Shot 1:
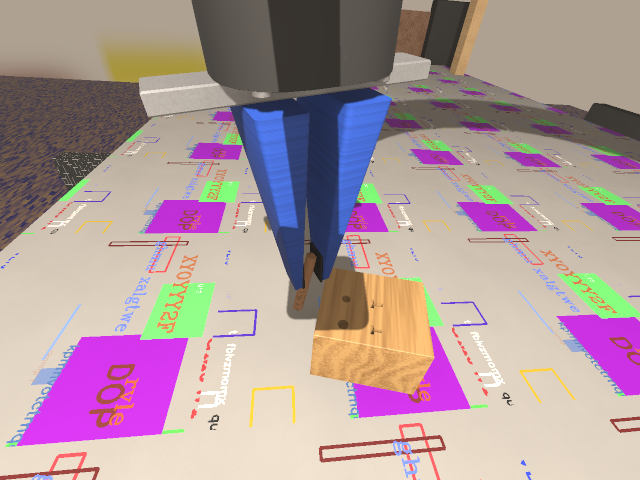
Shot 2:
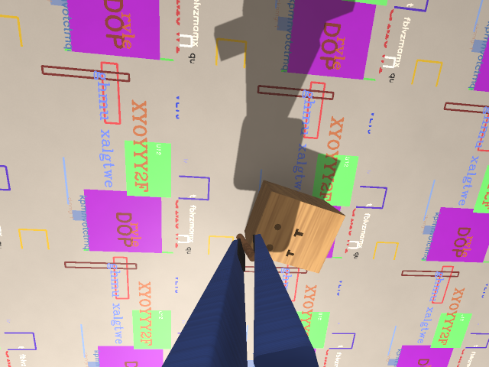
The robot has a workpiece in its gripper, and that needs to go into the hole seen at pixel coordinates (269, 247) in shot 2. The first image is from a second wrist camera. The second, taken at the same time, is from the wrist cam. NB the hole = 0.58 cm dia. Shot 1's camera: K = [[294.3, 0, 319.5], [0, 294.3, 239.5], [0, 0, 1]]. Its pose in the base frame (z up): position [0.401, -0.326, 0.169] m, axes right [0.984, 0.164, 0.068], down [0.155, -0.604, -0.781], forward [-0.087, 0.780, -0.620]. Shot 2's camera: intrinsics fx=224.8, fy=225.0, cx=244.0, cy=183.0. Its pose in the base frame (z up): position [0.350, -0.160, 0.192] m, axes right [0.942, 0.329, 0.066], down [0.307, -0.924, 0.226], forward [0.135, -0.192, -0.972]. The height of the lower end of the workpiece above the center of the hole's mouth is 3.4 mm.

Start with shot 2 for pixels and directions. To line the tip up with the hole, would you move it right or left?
Right
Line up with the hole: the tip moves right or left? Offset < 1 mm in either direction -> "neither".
Right
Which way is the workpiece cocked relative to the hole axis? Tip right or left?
Left
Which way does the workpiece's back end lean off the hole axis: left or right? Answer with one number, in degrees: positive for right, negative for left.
12
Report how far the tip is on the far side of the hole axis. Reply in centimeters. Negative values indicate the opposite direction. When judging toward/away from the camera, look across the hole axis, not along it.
-1.58
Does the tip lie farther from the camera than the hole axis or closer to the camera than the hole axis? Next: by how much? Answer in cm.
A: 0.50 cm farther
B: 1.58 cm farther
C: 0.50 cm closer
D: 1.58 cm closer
D
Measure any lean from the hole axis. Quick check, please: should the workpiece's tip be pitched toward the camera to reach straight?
Yes
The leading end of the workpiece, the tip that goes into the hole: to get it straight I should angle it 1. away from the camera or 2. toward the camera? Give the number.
2
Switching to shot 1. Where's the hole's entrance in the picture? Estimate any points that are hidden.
x=343, y=324
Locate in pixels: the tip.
x=297, y=307
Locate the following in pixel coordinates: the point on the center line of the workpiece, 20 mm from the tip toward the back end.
x=305, y=278
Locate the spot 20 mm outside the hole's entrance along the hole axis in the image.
x=347, y=299
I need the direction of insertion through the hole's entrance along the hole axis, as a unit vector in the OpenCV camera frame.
[-0.07, 0.78, 0.62]
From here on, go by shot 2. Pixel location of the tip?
x=239, y=236
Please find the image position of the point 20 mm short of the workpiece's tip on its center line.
x=246, y=247
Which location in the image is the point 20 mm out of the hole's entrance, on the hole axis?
x=274, y=262
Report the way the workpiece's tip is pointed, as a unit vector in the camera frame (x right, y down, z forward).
[-0.25, -0.12, 0.96]
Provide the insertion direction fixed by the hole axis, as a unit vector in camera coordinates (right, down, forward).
[-0.07, -0.23, 0.97]
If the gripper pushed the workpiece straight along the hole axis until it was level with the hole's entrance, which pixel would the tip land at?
x=239, y=234
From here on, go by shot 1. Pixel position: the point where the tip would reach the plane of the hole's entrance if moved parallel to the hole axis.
x=297, y=311
